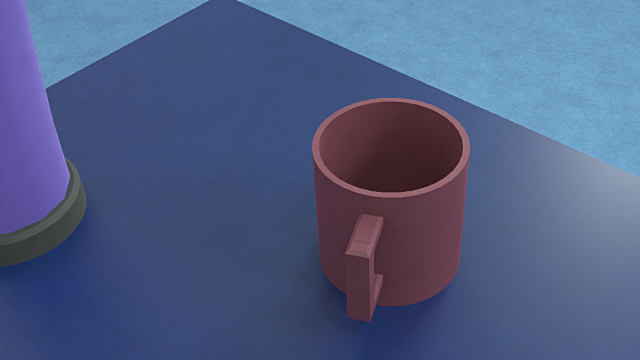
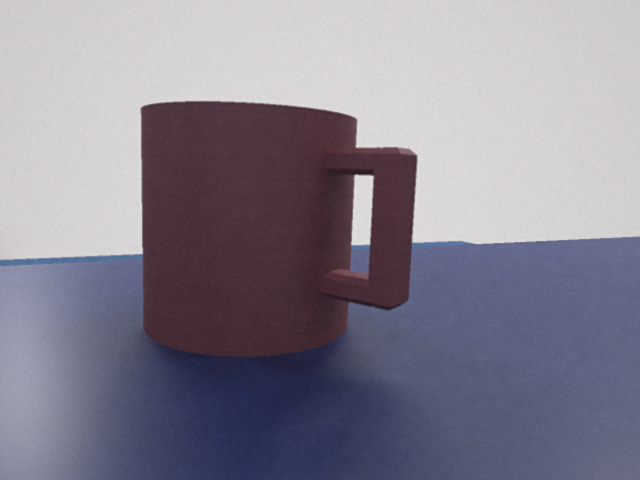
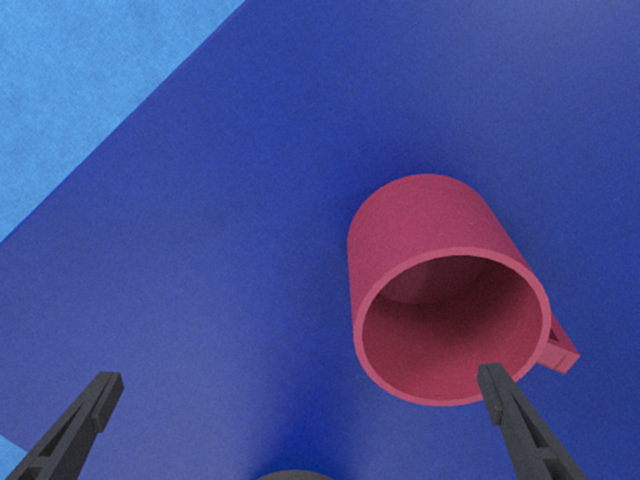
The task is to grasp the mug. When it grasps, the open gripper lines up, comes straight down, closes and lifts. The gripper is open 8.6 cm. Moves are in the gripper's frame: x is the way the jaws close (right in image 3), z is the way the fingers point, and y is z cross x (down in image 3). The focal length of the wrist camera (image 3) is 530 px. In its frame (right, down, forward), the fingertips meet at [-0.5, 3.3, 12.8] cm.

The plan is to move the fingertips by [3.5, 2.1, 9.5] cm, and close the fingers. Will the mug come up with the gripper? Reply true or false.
false
